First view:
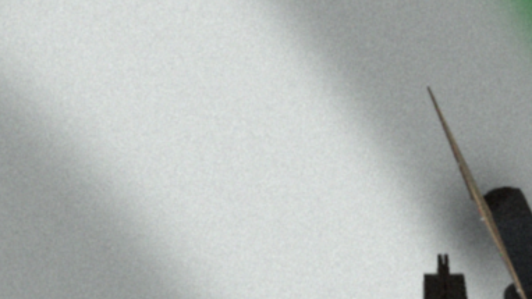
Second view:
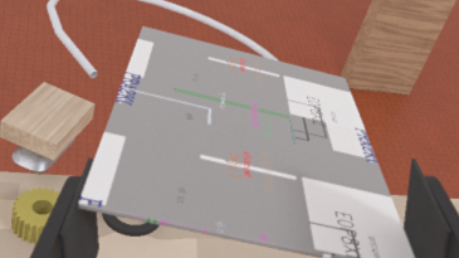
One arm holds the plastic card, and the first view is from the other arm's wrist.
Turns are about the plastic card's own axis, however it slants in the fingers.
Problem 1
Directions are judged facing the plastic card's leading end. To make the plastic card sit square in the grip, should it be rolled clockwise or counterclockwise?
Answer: Clockwise

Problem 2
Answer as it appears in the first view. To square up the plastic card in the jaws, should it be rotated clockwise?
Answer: Yes

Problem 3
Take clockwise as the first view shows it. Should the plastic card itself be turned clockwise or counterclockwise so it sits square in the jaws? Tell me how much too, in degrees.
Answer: 14° clockwise
